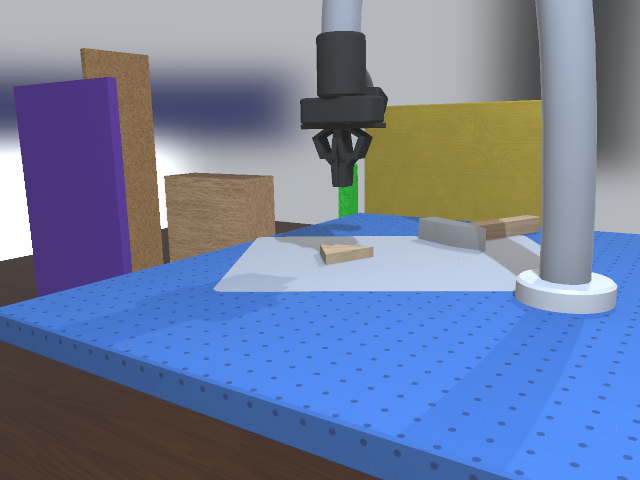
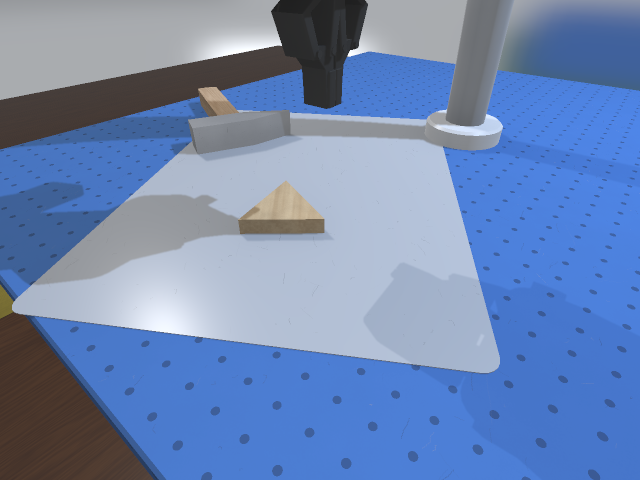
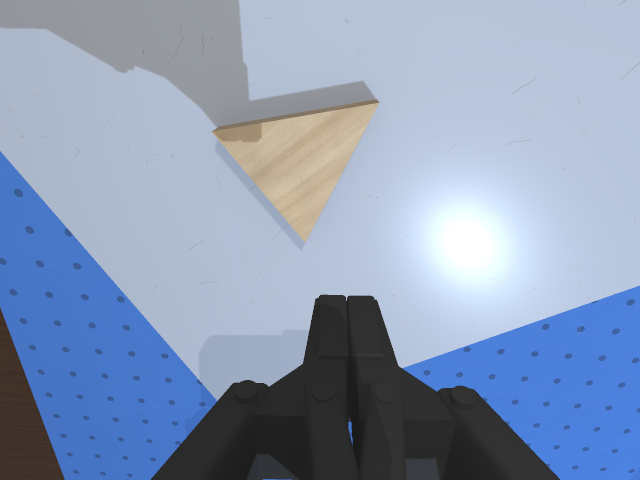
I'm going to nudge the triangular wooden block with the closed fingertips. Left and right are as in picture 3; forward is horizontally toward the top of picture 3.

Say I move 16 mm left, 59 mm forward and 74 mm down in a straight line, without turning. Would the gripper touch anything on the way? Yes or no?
No
